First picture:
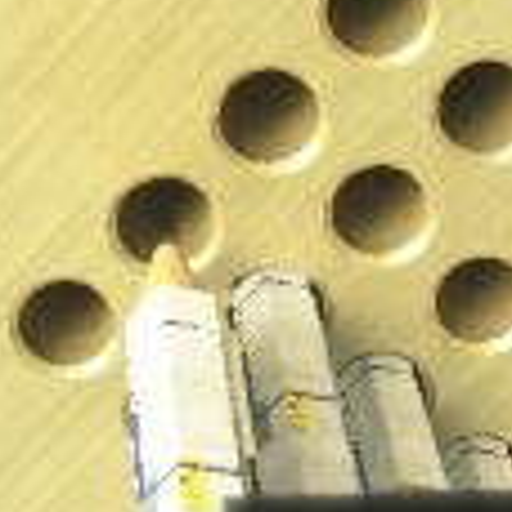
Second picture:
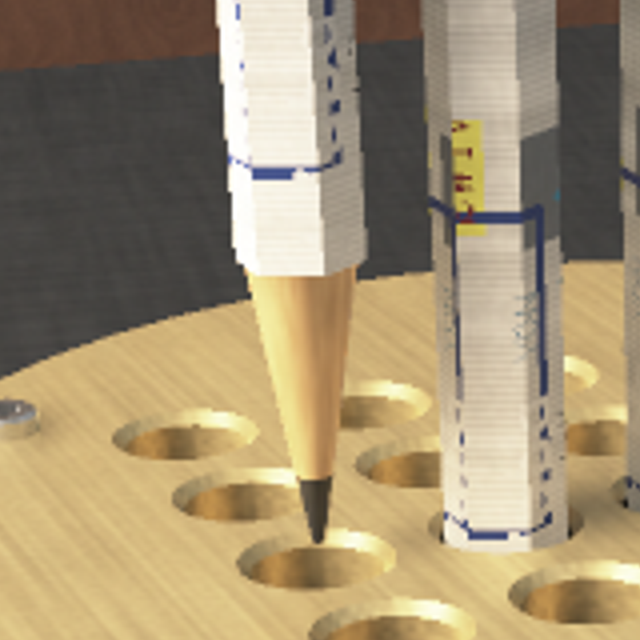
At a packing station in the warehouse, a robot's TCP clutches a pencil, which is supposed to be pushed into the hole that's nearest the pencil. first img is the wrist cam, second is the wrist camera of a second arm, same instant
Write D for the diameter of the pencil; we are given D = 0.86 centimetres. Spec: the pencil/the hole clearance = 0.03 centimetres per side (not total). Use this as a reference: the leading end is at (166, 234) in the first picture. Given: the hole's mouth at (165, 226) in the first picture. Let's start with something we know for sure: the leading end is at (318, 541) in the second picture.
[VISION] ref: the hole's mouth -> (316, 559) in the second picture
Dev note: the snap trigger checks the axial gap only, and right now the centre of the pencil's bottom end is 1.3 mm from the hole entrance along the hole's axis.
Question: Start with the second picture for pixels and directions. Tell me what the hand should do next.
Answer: It's lined up and straight, so guide it straight in.
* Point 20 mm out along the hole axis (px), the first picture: (175, 323)
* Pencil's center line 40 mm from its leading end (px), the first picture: (191, 456)
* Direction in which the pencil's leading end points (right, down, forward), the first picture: [-0.01, -0.59, 0.81]
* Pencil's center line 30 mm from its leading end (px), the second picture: (290, 93)
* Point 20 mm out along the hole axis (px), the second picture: (298, 270)
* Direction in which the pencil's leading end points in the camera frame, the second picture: [0.03, 0.87, 0.49]
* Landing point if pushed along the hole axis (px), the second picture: (319, 559)
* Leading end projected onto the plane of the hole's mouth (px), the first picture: (165, 228)

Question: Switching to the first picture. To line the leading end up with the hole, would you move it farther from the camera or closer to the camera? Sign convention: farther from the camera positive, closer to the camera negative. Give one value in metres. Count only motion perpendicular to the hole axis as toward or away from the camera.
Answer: -0.0003
